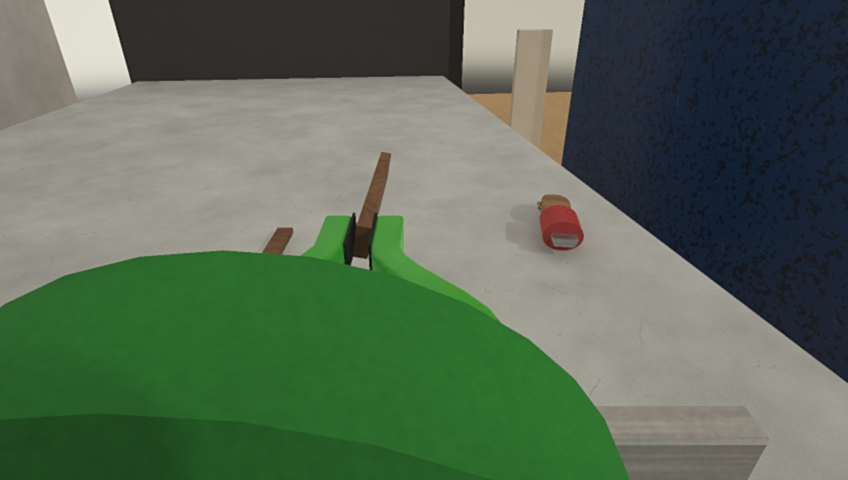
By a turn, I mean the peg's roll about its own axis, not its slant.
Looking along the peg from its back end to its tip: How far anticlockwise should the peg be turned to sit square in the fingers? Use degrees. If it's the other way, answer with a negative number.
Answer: 10
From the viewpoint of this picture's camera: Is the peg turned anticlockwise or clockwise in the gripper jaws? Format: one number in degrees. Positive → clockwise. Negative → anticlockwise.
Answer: 10
